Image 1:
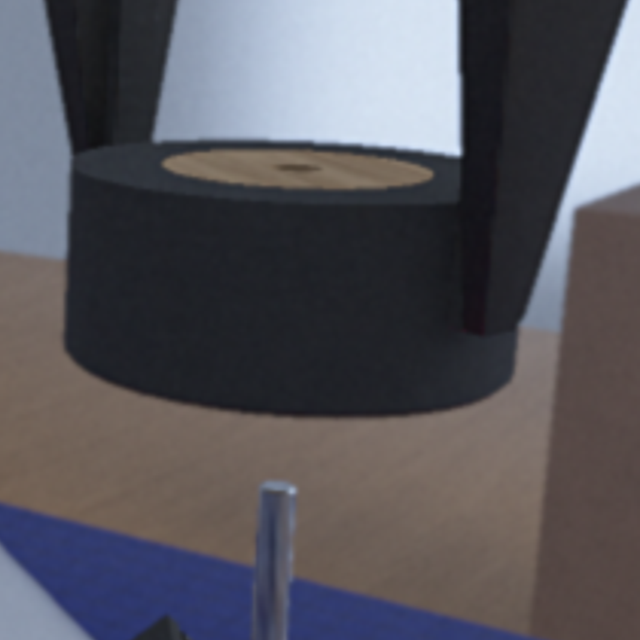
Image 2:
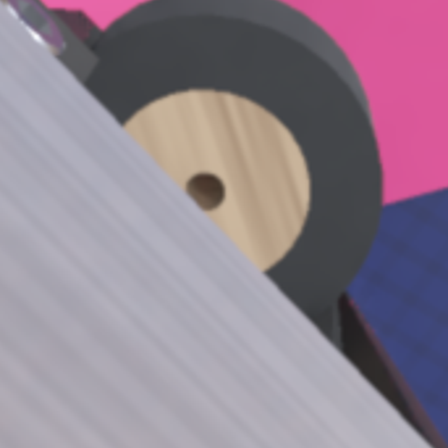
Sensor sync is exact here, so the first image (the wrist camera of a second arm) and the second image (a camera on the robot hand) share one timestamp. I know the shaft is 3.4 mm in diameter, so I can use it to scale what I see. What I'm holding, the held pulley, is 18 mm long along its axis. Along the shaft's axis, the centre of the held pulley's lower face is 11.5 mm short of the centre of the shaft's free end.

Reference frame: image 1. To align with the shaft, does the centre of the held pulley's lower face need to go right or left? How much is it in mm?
right, 0.4 mm

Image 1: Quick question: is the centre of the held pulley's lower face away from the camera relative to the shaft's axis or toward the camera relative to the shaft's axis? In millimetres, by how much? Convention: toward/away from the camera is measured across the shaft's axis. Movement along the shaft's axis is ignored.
away, 2.8 mm

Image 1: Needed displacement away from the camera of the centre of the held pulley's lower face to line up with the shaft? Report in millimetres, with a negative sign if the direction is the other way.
-2.8
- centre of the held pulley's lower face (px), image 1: (282, 360)
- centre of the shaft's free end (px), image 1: (278, 485)
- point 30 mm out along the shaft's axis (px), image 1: (298, 167)
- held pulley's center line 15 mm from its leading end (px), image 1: (293, 201)
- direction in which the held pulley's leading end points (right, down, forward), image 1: [-0.01, 0.97, 0.25]
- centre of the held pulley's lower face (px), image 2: (215, 142)
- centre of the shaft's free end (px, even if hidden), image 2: (222, 136)
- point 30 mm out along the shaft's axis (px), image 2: (204, 215)
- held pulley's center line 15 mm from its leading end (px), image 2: (207, 182)
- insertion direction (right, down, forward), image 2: [0.07, -0.36, 0.93]
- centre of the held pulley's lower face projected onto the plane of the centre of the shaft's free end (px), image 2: (221, 117)
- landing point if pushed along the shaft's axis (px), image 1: (274, 476)
